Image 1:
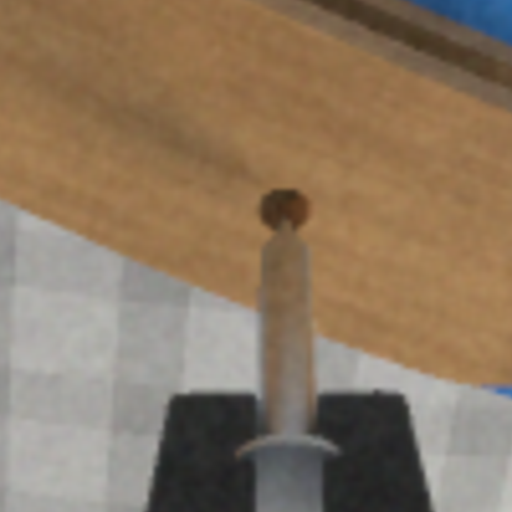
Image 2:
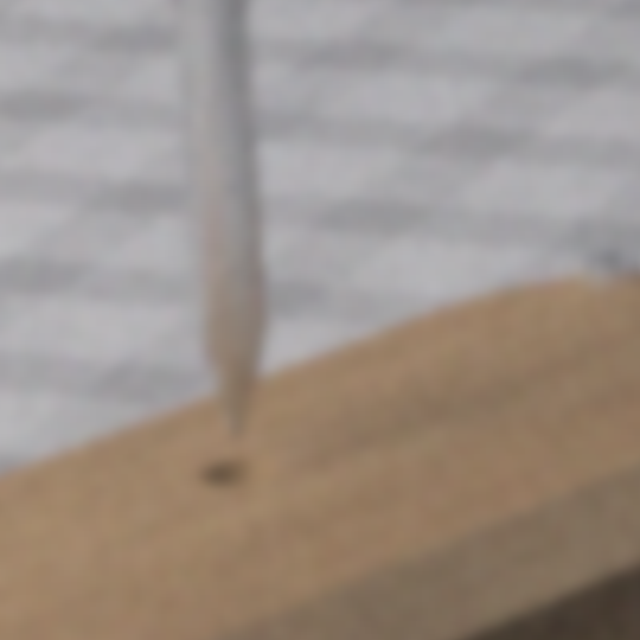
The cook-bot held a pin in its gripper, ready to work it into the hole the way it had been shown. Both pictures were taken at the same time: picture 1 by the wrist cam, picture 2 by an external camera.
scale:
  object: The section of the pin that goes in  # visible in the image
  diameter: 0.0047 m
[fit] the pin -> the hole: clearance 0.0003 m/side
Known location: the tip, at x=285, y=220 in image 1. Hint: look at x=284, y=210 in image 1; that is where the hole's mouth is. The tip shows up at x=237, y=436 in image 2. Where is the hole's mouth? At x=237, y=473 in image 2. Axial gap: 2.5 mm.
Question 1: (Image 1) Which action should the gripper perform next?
It's lined up and straight, so guide it straight in.
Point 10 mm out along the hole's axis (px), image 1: x=285, y=260
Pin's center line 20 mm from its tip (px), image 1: x=286, y=330
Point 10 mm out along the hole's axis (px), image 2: x=228, y=325
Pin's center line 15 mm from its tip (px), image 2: x=224, y=212
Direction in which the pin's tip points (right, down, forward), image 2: [0.04, 0.98, 0.21]
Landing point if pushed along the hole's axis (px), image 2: x=239, y=473
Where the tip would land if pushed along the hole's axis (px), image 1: x=284, y=208
